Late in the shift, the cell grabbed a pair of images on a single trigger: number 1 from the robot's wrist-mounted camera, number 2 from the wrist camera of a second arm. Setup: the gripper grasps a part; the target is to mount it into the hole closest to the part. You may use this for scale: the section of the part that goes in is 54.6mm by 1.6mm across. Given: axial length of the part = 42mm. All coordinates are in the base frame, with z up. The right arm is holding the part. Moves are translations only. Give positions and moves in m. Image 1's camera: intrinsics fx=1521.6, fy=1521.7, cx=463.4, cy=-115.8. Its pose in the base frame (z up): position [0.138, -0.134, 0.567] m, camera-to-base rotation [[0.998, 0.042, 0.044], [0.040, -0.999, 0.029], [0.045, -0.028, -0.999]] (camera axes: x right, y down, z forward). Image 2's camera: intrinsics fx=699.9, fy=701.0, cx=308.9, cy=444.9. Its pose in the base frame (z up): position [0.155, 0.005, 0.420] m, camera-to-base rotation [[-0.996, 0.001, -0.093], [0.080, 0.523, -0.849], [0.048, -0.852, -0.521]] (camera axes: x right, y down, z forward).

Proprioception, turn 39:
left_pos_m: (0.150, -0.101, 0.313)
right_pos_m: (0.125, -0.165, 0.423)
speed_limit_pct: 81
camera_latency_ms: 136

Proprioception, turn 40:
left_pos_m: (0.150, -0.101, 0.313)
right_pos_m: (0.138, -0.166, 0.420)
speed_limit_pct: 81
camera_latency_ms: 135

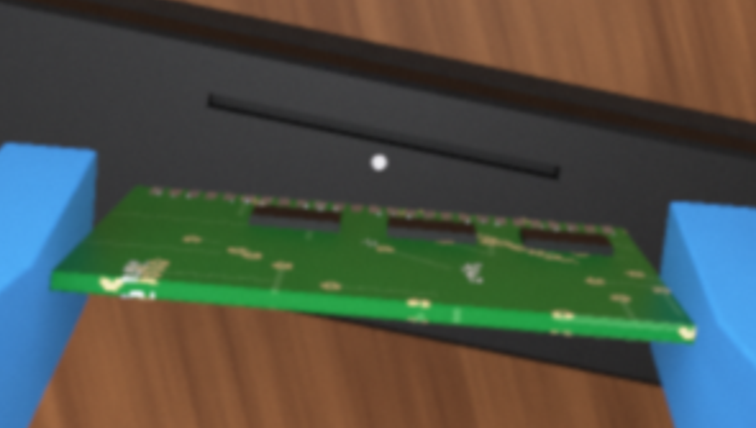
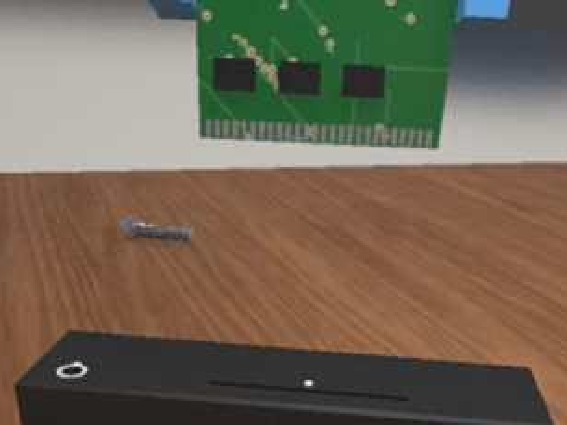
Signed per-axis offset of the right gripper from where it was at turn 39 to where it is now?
(0.013, -0.001, -0.003)
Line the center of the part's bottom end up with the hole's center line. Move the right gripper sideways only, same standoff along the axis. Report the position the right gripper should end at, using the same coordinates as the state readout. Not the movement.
(0.138, -0.166, 0.420)
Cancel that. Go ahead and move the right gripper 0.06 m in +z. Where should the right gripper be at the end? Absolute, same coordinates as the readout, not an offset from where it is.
(0.138, -0.166, 0.480)
